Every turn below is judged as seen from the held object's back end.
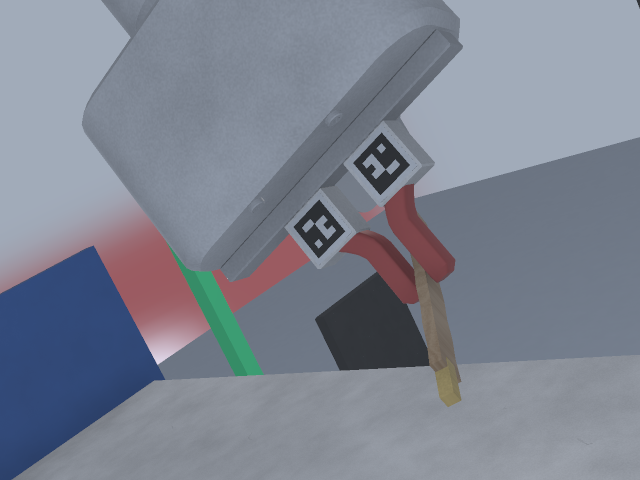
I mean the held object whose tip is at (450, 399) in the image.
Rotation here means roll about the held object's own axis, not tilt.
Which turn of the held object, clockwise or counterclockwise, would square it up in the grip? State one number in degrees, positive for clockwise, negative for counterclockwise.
16
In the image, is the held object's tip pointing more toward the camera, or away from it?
toward
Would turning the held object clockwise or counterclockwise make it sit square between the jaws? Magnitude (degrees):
16 deg clockwise
